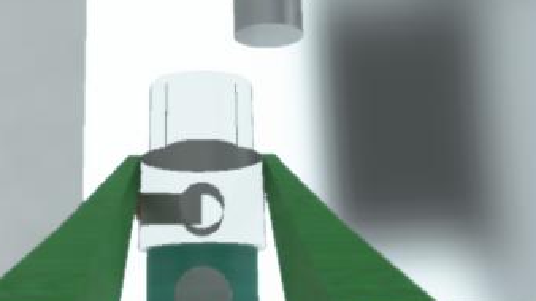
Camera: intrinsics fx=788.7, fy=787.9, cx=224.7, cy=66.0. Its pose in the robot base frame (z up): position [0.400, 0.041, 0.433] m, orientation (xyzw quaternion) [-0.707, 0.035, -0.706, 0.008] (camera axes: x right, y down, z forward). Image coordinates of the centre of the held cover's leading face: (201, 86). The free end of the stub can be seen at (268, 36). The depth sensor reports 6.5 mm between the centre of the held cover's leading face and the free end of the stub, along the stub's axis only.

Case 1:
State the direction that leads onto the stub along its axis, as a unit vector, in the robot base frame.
[0.36, 0.93, 0.04]
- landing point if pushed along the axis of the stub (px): (200, 60)
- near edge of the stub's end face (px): (269, 23)

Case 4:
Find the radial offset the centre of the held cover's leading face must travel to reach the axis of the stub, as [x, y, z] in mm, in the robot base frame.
[-14.2, 4.7, 15.6]

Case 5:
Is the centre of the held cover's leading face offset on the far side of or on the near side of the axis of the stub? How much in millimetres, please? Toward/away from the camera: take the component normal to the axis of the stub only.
far side, 15.0 mm

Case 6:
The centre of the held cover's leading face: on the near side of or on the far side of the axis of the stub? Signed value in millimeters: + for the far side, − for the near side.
15.0
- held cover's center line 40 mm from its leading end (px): (202, 260)

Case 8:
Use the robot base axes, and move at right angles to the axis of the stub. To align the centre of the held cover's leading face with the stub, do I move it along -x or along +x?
-x
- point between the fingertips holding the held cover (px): (201, 163)

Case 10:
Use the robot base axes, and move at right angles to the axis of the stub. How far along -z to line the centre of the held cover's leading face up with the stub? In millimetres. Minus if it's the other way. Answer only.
-15.6

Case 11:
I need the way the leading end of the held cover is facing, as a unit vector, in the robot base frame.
[0.37, 0.93, 0.04]
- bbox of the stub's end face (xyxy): [233, 23, 303, 48]
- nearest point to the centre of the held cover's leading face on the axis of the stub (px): (269, 64)
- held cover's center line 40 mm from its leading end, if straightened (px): (201, 260)

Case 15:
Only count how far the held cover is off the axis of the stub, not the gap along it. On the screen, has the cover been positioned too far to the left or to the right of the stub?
It has been positioned too far to the left.
